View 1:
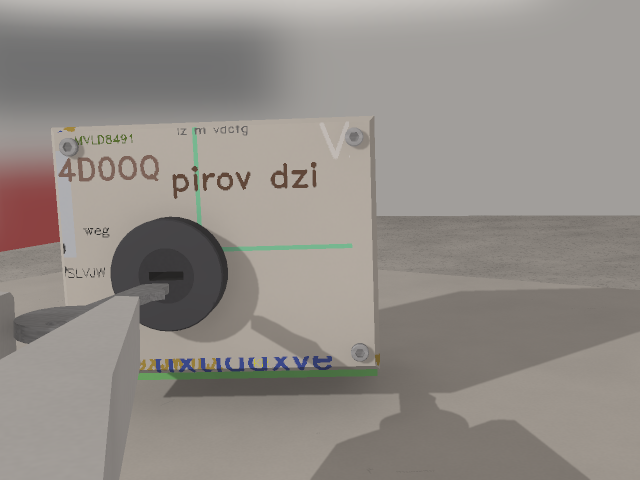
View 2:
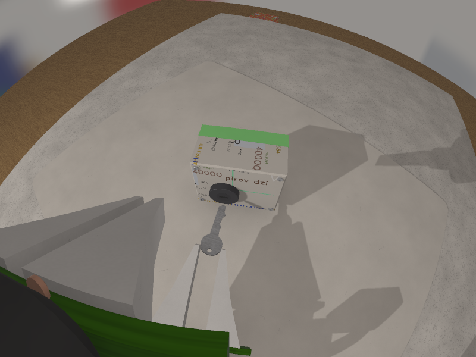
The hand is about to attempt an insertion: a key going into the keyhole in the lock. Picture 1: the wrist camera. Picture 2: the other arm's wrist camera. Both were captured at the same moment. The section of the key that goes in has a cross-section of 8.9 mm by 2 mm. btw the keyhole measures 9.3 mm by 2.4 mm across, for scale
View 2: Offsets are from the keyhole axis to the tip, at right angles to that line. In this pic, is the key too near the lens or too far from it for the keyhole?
Too far
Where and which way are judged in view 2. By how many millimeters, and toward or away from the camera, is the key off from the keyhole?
1 mm away from the camera.
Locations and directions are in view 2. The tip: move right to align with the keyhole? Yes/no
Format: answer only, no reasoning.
no
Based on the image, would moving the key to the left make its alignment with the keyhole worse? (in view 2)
No
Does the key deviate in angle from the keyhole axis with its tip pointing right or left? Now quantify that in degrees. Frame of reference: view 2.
right, 6 degrees
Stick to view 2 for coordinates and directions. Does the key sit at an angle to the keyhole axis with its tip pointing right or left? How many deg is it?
right, 6 degrees
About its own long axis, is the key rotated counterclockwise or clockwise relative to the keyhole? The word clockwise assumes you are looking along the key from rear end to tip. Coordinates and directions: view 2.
clockwise
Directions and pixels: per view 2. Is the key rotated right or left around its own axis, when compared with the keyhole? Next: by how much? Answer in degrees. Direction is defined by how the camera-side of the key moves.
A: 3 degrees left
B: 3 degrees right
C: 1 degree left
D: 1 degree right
B
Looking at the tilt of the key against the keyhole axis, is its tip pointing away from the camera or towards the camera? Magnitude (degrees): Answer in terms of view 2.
away, 1 degree
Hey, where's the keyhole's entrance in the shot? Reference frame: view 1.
(166, 276)
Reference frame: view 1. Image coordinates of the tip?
(163, 287)
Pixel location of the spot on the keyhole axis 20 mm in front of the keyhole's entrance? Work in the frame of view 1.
(141, 291)
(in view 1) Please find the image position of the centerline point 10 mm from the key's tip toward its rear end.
(147, 294)
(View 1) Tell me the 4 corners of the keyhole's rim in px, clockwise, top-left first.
(148, 272), (183, 271), (183, 280), (149, 280)
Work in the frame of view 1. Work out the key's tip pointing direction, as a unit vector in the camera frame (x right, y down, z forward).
[0.15, -0.09, 0.99]
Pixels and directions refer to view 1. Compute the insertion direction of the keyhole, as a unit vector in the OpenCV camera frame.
[0.05, -0.12, 0.99]
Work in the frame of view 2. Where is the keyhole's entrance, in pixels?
(223, 197)
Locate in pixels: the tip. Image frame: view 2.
(224, 205)
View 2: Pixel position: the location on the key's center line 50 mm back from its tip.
(208, 252)
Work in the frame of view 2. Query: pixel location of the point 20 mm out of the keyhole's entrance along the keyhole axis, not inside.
(220, 214)
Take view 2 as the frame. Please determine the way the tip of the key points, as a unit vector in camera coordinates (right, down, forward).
[0.24, -0.78, 0.58]
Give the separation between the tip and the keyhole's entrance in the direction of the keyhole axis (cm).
0.9 cm
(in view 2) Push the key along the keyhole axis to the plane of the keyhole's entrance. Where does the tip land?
(225, 198)
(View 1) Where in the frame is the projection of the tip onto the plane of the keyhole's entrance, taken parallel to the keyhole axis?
(173, 280)
